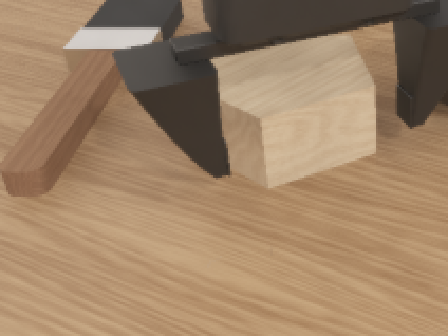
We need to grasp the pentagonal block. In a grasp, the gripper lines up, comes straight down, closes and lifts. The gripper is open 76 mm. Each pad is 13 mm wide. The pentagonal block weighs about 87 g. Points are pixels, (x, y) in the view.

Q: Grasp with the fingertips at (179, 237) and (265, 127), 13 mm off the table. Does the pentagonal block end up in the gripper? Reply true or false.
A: false
